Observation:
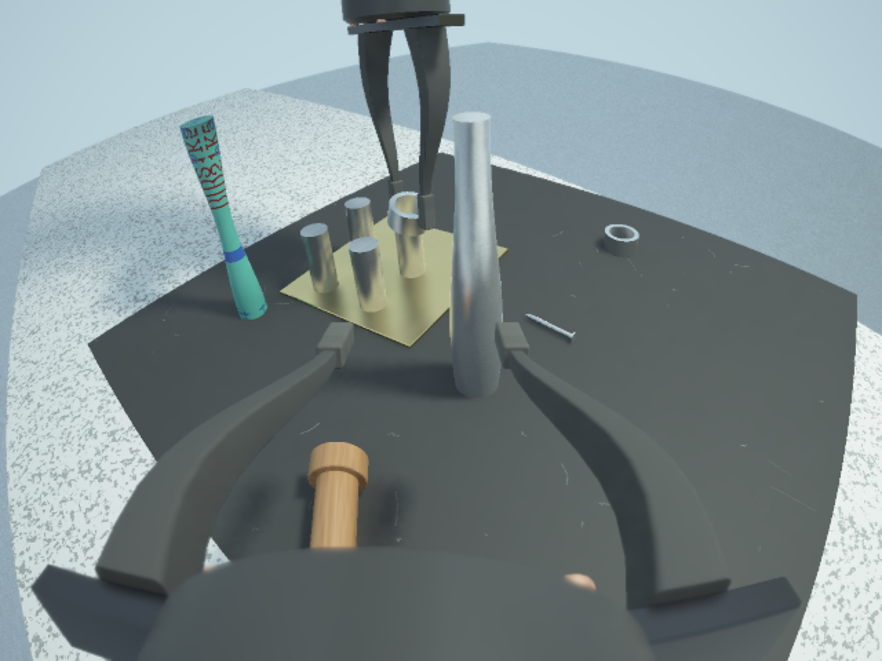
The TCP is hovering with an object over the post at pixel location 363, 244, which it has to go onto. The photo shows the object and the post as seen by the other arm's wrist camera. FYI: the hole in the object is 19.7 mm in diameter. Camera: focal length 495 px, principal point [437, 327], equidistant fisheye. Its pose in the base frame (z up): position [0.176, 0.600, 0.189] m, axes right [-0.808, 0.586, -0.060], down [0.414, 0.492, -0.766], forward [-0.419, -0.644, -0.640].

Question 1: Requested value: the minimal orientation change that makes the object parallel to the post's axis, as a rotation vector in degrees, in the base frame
[16, 4, 0]

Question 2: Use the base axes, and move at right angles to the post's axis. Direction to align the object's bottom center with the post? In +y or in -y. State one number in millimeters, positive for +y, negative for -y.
-2

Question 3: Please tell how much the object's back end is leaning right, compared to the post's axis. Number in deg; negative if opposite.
10.7

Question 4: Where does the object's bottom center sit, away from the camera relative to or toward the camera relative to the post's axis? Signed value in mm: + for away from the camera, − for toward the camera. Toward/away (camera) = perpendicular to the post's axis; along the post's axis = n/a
13

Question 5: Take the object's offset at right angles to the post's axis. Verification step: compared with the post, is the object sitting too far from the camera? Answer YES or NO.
YES

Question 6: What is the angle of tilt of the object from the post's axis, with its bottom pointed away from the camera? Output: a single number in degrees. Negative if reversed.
12.8

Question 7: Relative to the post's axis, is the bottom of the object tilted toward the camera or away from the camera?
away

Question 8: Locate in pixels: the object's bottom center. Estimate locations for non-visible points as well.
[408, 222]

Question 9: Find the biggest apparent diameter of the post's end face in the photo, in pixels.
30 px

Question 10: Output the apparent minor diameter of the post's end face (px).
15 px

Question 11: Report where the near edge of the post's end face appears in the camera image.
[363, 252]

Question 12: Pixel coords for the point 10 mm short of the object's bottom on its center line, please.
[410, 209]

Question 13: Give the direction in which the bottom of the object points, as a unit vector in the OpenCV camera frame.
[-0.16, 0.62, 0.77]

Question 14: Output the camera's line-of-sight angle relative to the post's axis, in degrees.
60.8 deg

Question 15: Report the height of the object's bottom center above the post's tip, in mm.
4 mm

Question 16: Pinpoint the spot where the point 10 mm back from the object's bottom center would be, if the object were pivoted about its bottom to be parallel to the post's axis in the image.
[407, 207]

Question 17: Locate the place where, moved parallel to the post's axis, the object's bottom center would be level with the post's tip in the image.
[409, 227]

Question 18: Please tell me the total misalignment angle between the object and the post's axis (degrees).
16.7 deg
